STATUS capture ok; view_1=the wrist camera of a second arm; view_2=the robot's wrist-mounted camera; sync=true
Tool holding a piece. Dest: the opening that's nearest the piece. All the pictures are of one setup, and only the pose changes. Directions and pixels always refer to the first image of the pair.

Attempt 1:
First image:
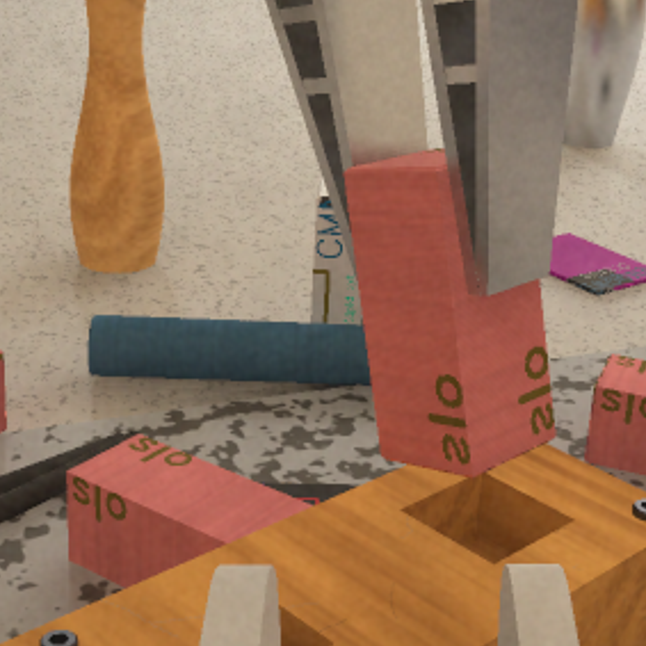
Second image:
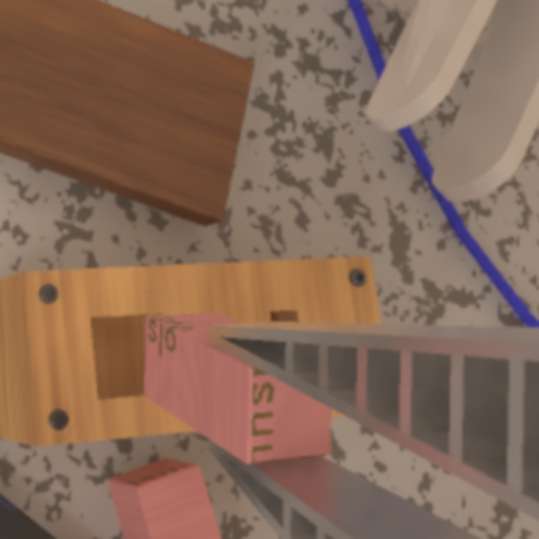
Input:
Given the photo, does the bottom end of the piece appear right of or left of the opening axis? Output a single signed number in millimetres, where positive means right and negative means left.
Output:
-3.8
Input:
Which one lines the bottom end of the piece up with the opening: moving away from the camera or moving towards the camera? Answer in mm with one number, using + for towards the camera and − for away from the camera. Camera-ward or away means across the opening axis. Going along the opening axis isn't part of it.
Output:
-4.9

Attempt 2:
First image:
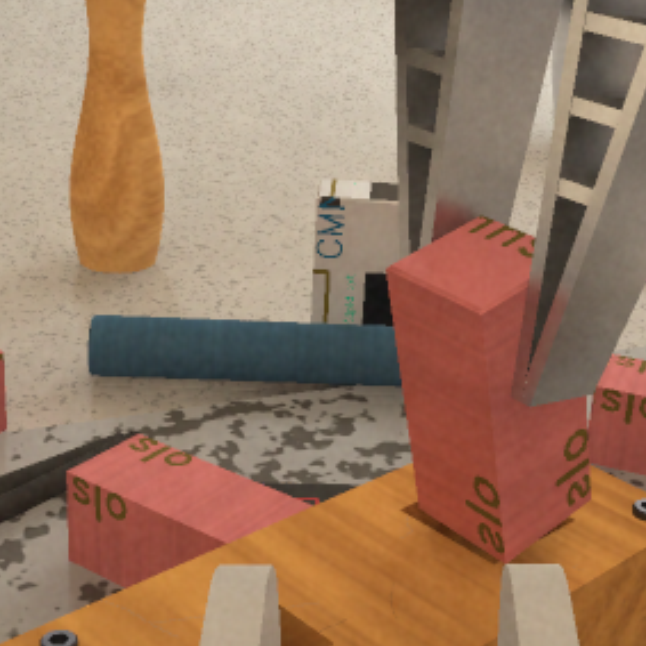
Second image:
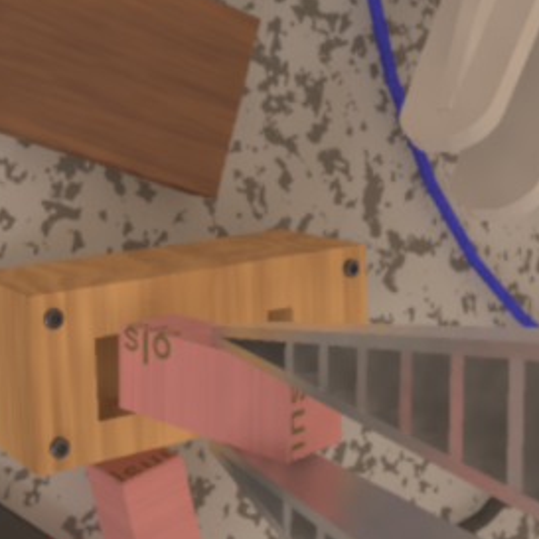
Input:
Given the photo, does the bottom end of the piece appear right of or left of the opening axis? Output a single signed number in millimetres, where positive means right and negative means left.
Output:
2.4
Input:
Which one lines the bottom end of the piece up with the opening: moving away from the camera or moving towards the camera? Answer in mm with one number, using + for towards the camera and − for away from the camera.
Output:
-3.4

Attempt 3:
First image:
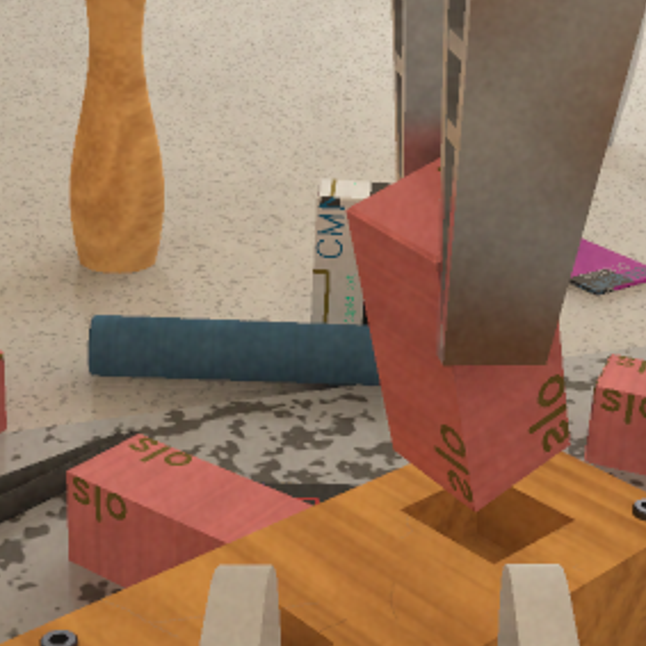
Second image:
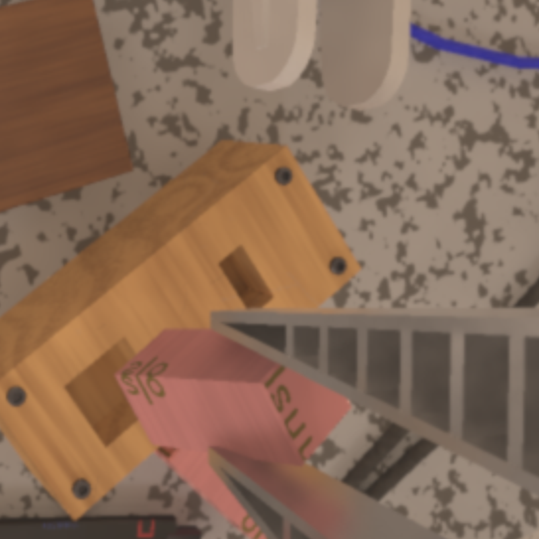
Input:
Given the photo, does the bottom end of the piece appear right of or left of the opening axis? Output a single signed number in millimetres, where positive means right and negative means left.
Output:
-2.0
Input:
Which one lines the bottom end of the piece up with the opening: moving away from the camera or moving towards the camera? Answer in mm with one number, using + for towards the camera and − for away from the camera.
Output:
-6.3

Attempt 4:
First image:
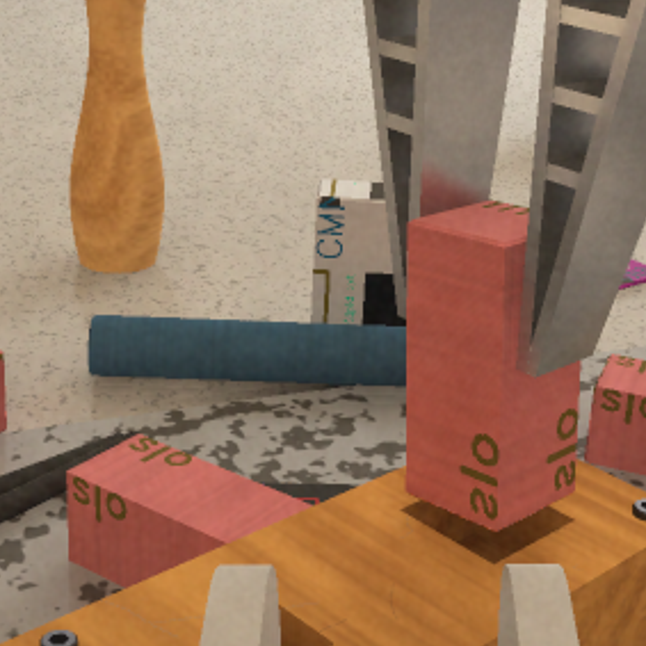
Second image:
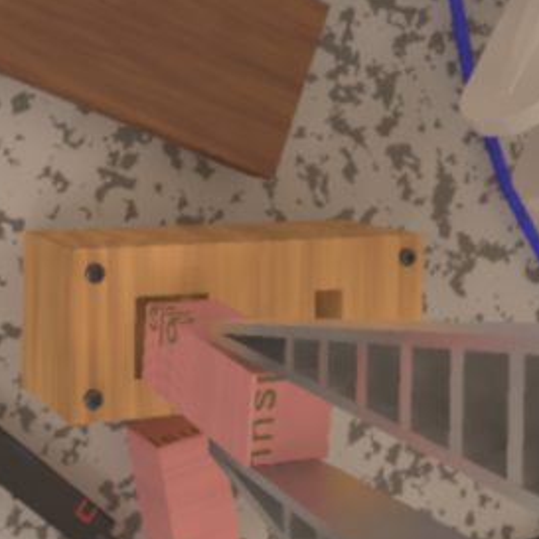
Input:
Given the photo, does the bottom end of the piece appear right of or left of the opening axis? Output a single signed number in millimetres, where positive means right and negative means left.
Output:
0.0
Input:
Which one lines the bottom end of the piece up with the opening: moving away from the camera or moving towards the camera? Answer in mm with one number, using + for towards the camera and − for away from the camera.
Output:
0.0
